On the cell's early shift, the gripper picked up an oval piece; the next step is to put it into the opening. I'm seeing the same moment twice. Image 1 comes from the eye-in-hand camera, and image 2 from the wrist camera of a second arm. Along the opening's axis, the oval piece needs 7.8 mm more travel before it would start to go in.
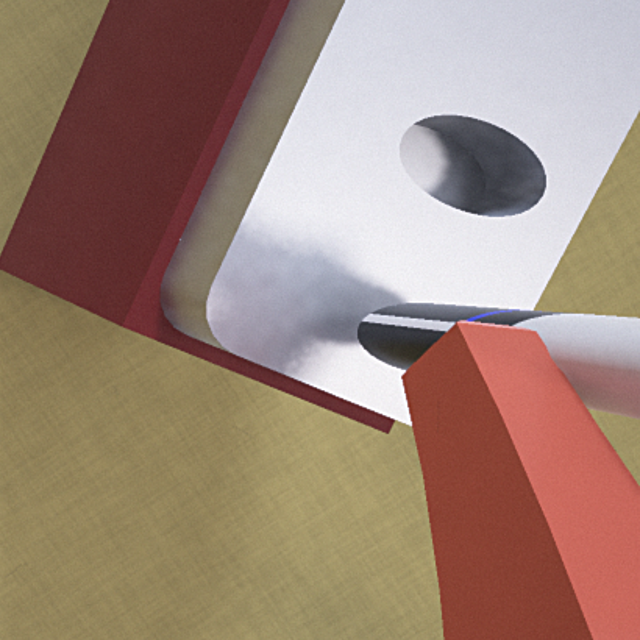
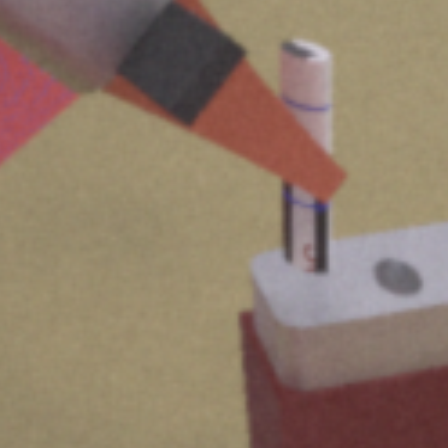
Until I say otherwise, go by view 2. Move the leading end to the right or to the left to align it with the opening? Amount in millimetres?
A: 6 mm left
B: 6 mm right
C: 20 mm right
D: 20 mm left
C
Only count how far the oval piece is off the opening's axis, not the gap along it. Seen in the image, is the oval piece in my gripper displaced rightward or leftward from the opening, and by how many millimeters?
Leftward, 20 mm
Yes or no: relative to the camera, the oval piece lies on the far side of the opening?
No
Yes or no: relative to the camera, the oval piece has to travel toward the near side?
No
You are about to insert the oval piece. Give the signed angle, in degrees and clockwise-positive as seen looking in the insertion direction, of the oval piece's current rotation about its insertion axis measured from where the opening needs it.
-15°
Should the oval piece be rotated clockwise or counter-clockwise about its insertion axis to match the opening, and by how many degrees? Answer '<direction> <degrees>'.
clockwise 15
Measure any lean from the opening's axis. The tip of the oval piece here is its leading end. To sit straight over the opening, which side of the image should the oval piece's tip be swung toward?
Right
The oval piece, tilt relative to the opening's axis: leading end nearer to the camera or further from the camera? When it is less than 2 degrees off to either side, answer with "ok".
Nearer
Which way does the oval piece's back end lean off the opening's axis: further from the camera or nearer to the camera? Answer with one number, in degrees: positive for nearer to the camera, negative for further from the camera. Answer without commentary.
-4
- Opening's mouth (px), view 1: (473, 166)
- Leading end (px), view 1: (430, 338)
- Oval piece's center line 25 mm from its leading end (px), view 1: (620, 365)
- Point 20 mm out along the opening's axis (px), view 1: (623, 157)
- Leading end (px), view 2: (306, 260)
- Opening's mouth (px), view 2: (397, 277)
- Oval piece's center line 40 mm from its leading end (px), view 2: (304, 87)
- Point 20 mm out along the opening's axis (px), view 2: (395, 197)
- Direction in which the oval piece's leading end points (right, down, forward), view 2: [-0.03, 0.91, 0.42]
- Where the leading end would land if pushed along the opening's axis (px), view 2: (308, 291)
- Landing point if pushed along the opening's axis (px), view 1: (387, 328)
